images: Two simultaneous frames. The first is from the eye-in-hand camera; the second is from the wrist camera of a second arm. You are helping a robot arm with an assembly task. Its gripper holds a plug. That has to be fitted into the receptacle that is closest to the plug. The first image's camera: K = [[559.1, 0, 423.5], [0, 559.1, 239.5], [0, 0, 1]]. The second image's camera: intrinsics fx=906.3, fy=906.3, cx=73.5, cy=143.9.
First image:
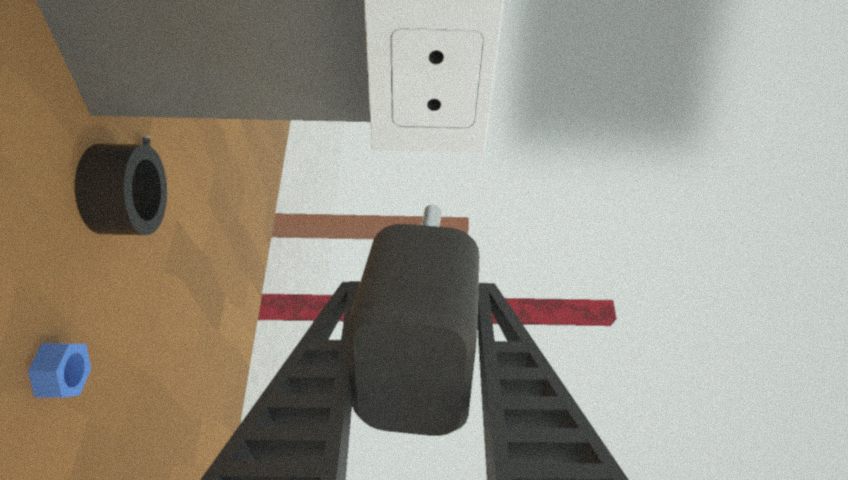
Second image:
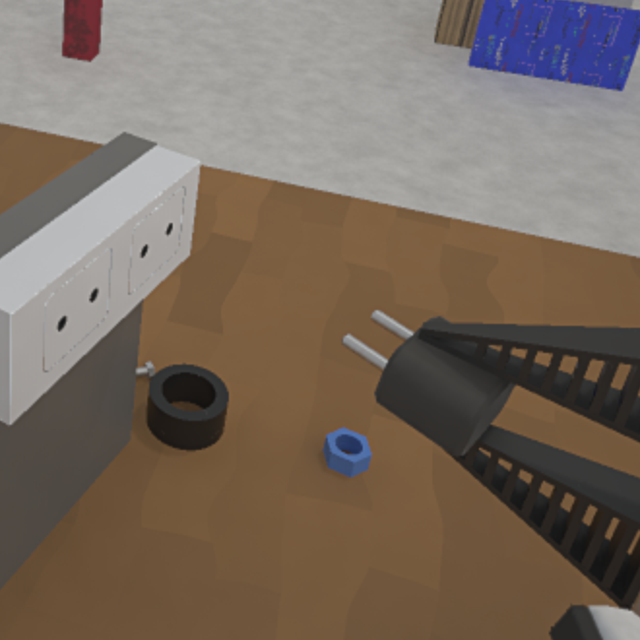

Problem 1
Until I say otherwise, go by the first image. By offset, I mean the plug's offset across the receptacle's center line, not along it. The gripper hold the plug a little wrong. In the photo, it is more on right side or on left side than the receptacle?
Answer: Left side

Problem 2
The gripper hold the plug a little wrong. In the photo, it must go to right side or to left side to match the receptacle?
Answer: Right side

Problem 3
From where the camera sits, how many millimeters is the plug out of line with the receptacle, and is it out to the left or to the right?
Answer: 1.9 mm, to the left

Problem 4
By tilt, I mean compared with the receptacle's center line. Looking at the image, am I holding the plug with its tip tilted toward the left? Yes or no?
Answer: No

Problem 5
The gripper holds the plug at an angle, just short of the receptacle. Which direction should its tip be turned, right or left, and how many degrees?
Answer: Left, 5 degrees

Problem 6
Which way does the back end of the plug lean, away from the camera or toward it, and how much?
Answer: Toward the camera, 11 degrees.
